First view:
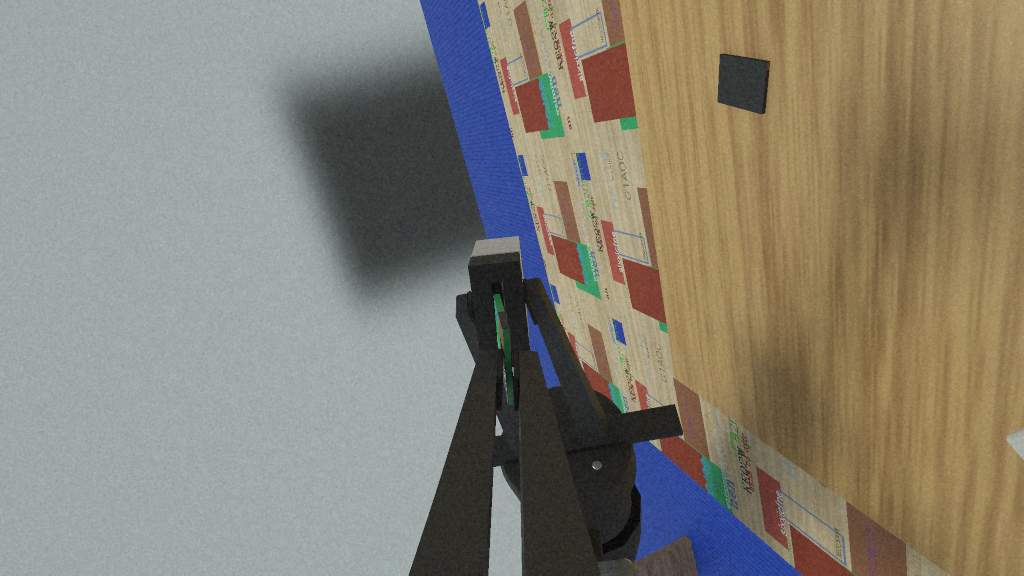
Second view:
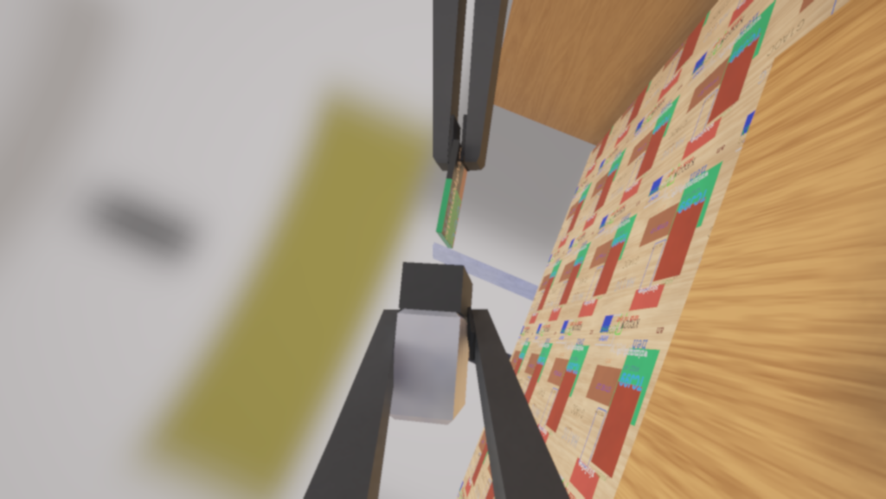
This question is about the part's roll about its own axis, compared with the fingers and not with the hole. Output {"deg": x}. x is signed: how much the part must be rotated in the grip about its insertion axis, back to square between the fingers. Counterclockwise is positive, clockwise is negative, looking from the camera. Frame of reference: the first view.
{"deg": -5}

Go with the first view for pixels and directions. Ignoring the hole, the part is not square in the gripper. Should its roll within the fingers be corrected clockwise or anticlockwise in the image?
Clockwise

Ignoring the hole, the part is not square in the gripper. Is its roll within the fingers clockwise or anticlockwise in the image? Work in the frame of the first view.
Anticlockwise

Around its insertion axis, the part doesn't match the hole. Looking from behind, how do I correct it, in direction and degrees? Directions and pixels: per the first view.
Counter-clockwise by 2°

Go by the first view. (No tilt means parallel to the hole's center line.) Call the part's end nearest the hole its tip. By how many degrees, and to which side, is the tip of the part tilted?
6° to the left
